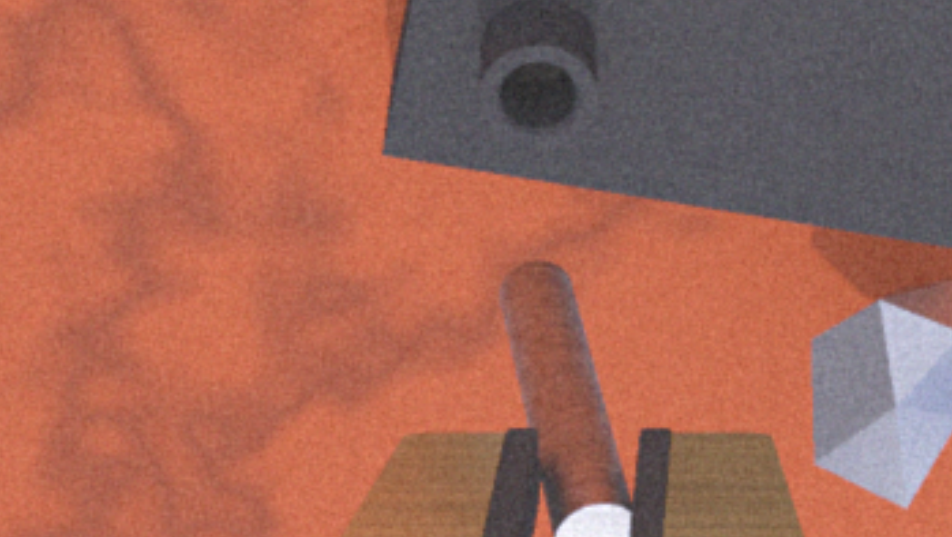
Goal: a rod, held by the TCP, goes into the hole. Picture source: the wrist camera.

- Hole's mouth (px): (538, 97)
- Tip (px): (535, 291)
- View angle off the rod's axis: 35°
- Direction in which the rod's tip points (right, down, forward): [-0.23, -0.44, 0.87]
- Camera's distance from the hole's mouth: 20.1 cm
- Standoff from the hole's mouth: 31 mm
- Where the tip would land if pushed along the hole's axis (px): (537, 86)
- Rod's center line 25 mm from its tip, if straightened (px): (533, 511)
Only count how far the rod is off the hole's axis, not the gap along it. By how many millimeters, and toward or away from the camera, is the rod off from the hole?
1 mm toward the camera.
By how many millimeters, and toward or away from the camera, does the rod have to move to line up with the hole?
1 mm away from the camera.
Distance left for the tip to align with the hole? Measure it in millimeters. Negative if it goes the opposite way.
0
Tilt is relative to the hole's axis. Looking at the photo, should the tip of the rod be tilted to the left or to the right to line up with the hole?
To the right.
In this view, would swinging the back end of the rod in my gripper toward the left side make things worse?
No
